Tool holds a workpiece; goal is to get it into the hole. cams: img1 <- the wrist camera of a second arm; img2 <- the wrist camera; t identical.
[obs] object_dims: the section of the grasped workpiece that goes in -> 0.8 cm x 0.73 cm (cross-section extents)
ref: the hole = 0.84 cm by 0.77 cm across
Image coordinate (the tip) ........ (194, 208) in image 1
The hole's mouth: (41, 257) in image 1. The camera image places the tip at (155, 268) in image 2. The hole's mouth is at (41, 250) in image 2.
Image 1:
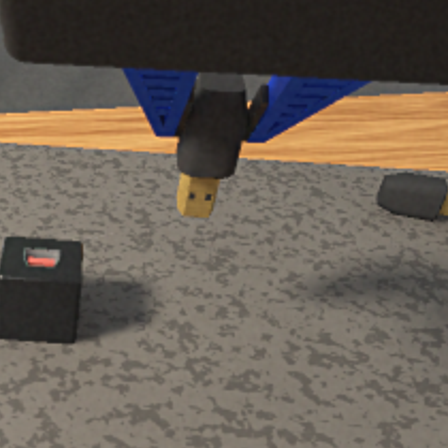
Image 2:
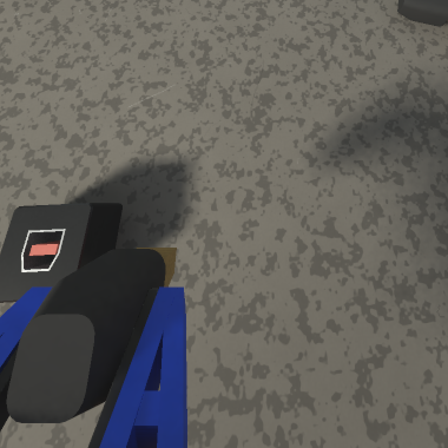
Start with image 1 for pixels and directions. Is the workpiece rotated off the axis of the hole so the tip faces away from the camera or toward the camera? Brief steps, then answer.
Tip at (194, 208)
30 mm back along its center line: (221, 83)
If it were straight, that would be at (222, 74)
The difference has a component of 6.9 px toward the camera
At about 1.59 px/mm, that's 6.9 / 1.59 = 4.3 mm
Its back end leans asin(4.3 / 30) = 8° that way, so its tip points away from the camera
Final answer: Away
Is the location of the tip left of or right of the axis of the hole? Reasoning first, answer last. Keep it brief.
Tip at (194, 208), hole at (41, 257)
Gap along the axis ≈ 17.7 mm
Pushed straight in, it lands at (181, 273)
Its miss has a component of 140.4 px right
Scale that way ≈ 4.09 px/mm
Offset = 140.4 / 4.09 = 34.3 mm
Final answer: Right
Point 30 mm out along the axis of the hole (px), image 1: (48, 142)
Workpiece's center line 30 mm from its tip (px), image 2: (55, 363)
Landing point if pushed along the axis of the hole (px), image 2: (178, 255)
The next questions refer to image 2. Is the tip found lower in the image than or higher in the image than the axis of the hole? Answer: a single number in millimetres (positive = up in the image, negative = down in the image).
-9.8
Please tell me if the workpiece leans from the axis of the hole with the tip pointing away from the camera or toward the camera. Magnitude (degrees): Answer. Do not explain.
Toward, 3°
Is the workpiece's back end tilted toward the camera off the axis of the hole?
No
